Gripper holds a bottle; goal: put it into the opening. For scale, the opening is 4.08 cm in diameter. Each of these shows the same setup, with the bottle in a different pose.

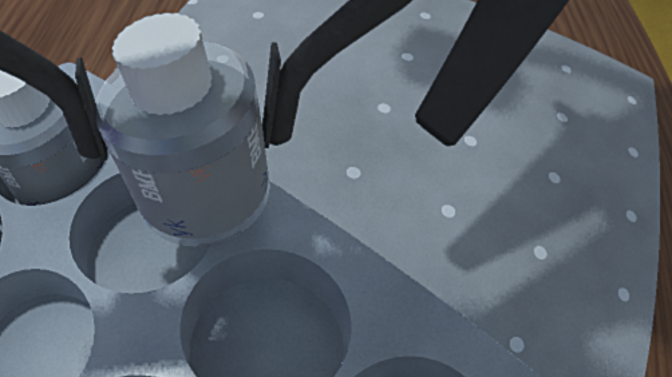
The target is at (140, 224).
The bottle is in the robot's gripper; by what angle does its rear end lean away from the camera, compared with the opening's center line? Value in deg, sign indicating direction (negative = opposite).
+1
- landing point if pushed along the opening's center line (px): (208, 211)

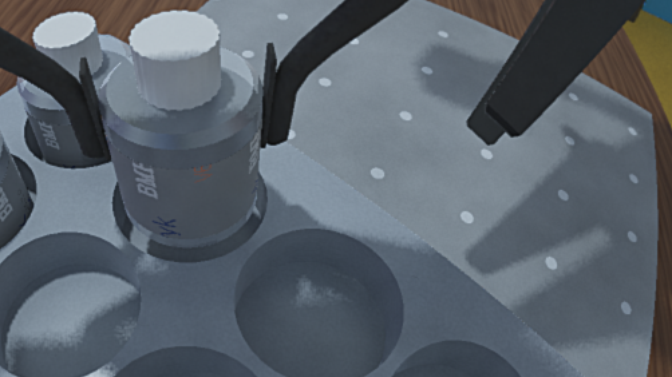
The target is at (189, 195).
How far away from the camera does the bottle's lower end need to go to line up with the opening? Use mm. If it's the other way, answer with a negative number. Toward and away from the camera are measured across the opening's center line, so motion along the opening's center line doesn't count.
+2.4
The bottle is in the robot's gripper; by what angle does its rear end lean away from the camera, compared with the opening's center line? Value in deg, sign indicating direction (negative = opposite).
0
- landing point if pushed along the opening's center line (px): (190, 202)

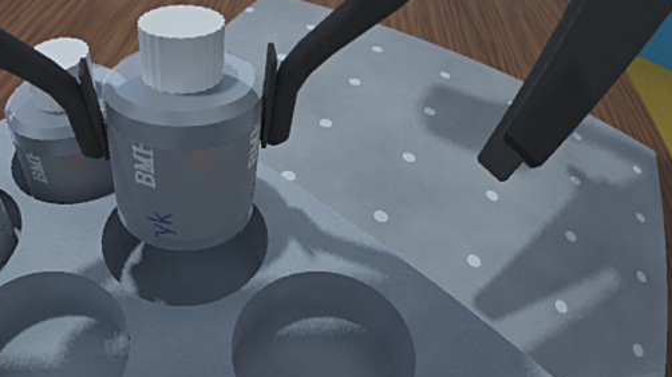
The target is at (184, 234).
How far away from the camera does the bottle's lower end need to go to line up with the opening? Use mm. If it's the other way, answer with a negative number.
-7.8
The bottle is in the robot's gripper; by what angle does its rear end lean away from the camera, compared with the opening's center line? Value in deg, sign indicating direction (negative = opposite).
+5
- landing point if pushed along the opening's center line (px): (185, 210)

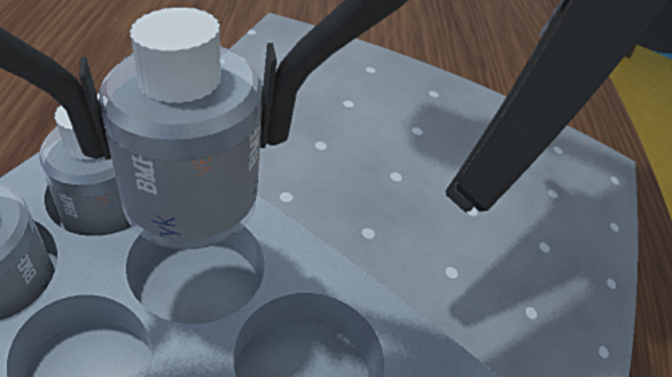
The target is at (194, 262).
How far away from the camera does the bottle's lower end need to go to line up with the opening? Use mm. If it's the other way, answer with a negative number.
0.0
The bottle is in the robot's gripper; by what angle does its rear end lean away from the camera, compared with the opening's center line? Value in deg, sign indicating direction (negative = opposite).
0
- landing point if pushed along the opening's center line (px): (194, 262)

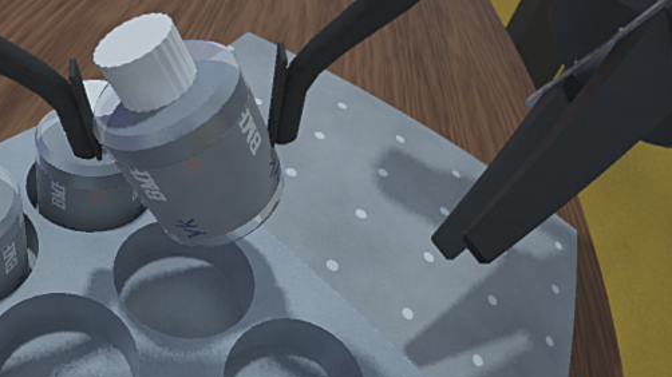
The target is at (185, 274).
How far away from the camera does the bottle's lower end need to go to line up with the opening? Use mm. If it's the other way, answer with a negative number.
-6.9
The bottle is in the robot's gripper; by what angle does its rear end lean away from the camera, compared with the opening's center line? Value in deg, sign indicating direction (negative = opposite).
-11
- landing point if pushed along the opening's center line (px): (201, 259)

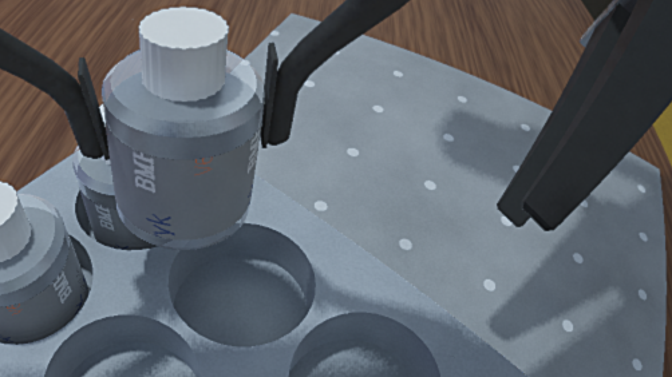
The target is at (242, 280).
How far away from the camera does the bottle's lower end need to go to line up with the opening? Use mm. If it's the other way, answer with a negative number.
-9.3
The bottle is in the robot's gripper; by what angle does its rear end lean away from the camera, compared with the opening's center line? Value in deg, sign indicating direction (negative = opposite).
+1
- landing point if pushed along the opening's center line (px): (188, 254)
